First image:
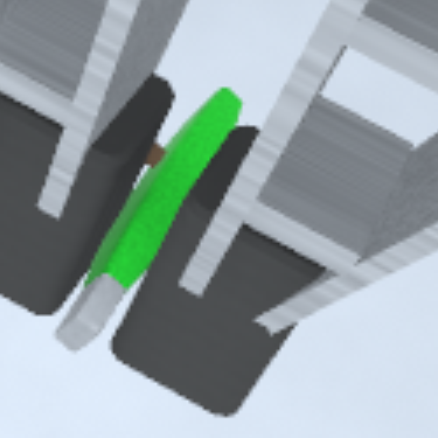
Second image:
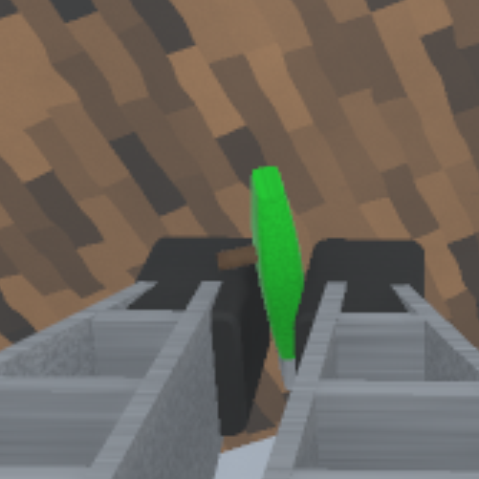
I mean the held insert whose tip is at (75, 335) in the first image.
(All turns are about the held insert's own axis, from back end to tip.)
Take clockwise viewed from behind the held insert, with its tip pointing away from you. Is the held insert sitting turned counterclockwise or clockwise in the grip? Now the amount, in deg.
counterclockwise, 18°

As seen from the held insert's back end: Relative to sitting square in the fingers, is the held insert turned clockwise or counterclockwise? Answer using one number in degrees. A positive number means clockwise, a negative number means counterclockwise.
-18

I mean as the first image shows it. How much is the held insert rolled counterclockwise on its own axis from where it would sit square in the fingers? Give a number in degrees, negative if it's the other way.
-18

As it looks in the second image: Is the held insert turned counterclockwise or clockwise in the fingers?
counterclockwise
